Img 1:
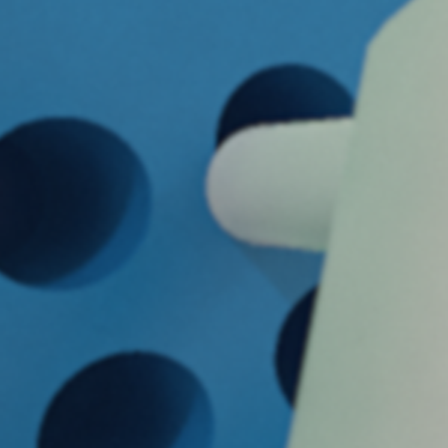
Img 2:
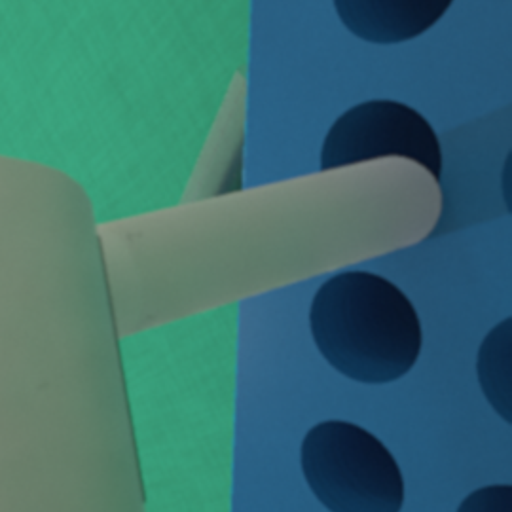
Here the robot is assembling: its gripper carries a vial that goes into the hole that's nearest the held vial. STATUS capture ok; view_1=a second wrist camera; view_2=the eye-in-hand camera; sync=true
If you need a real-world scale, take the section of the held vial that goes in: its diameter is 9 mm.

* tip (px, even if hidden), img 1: [261, 185]
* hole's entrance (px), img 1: [294, 141]
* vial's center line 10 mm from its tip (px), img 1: [312, 186]
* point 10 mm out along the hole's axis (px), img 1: [346, 138]
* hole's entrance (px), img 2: [376, 162]
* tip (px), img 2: [398, 200]
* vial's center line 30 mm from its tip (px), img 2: [179, 261]
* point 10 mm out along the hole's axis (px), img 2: [311, 178]
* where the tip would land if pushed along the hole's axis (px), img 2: [399, 200]
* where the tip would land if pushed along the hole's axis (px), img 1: [260, 185]

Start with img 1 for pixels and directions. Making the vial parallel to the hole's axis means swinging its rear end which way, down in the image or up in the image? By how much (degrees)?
0 degrees

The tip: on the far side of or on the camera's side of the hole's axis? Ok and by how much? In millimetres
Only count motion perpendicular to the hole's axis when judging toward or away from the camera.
camera's side, 2.8 mm

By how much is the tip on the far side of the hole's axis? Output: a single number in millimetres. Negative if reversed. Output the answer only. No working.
-2.8
